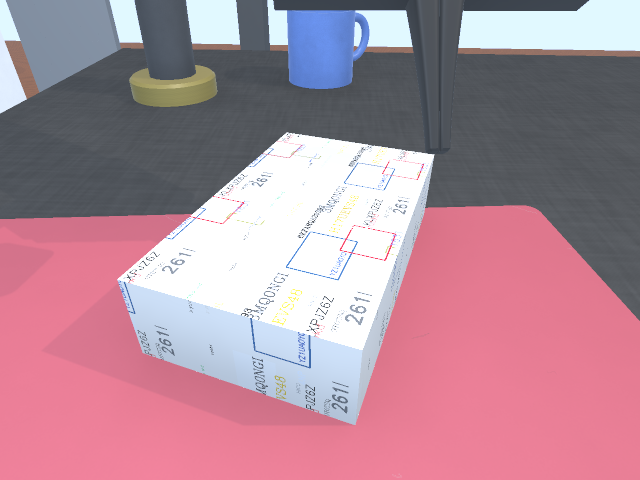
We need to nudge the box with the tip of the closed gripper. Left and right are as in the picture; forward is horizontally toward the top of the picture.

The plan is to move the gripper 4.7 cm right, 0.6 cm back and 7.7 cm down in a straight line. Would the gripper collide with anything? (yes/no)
yes
